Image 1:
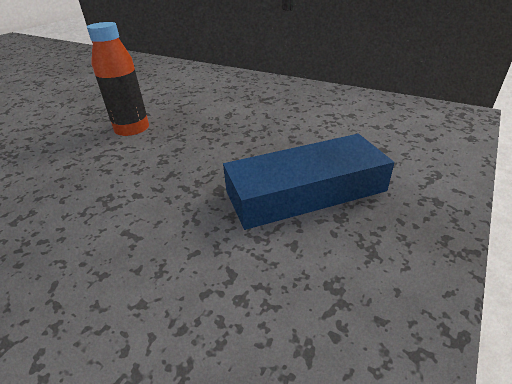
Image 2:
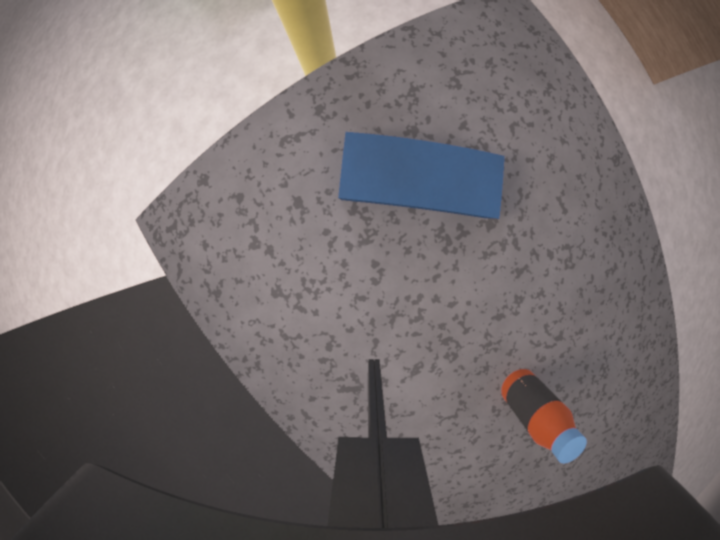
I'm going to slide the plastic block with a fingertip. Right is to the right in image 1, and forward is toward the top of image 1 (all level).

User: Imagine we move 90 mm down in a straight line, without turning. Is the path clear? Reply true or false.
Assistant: true
